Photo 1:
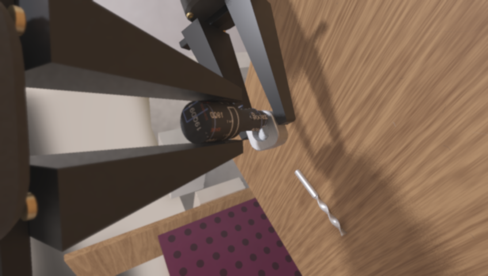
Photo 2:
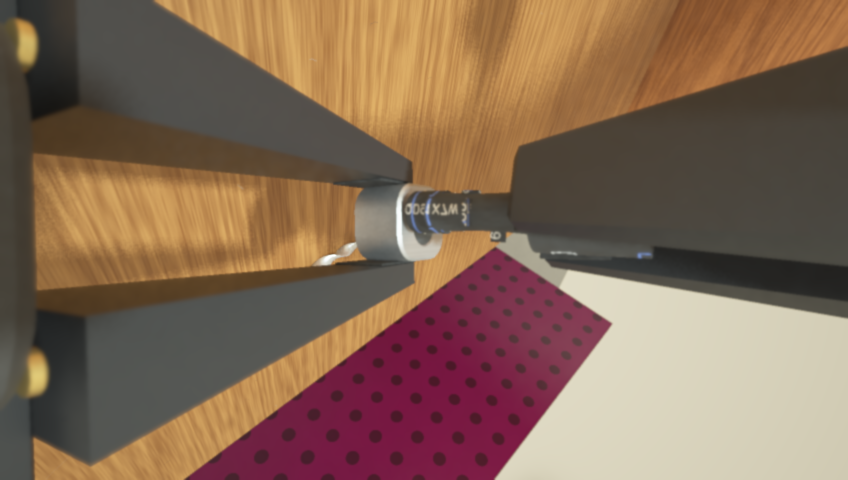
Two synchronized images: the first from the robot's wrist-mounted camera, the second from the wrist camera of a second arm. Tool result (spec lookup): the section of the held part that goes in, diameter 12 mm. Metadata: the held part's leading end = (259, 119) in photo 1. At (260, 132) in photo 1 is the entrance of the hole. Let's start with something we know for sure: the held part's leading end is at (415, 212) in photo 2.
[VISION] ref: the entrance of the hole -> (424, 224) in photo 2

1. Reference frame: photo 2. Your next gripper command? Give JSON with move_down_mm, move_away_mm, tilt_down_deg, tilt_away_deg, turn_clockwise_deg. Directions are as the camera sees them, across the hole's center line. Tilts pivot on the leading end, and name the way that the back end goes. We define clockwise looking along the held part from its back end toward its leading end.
{"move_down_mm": 3.8, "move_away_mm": 7.5, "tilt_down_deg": -2, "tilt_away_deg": -1, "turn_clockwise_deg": 0}
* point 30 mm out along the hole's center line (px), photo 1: (236, 133)
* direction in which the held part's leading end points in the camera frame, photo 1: [0.54, -0.08, 0.84]
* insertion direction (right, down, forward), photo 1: [0.52, -0.05, 0.85]
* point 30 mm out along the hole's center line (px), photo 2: (520, 222)
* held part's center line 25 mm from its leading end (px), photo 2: (498, 212)
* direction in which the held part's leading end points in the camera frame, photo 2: [-0.87, -0.04, 0.50]
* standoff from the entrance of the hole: 0.0018 m
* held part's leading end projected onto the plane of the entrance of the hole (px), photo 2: (410, 212)
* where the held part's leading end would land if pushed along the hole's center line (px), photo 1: (261, 119)
